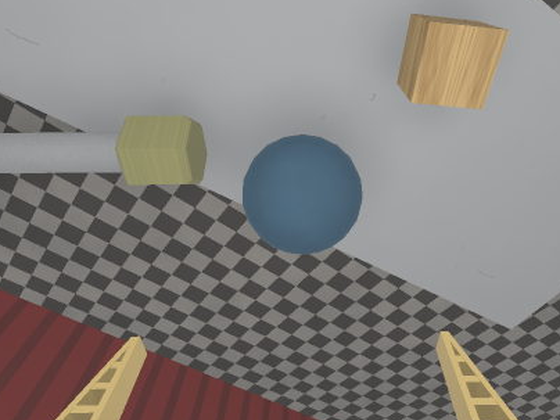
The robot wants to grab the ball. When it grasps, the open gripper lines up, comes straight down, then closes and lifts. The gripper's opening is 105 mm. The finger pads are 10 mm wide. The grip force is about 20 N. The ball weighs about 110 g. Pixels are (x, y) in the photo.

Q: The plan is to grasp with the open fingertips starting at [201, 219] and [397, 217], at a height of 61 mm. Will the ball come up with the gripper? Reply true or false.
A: false
